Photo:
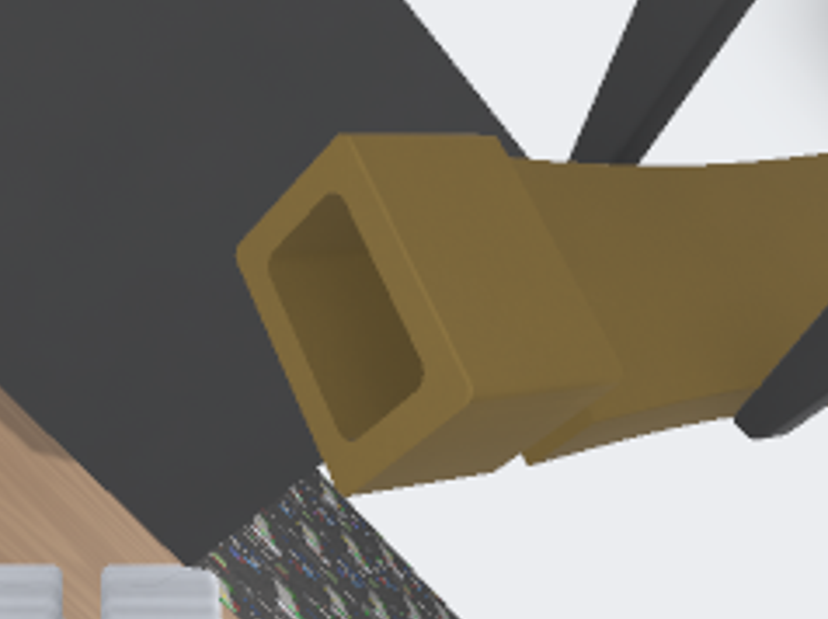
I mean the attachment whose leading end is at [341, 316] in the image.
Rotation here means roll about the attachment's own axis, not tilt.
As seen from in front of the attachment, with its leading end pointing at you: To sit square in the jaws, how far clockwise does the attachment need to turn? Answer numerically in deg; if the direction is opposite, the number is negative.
-16
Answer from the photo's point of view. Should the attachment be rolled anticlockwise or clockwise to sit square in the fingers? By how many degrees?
16° anticlockwise
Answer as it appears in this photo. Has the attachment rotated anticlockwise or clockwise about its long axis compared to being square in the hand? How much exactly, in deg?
16° clockwise
